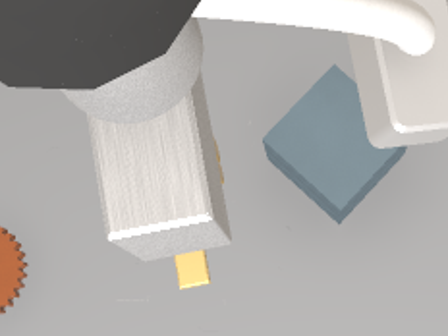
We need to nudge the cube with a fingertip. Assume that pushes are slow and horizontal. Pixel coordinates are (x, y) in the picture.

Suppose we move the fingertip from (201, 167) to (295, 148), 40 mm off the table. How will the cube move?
It slides, and turns clockwise by about 5° (seen from above).
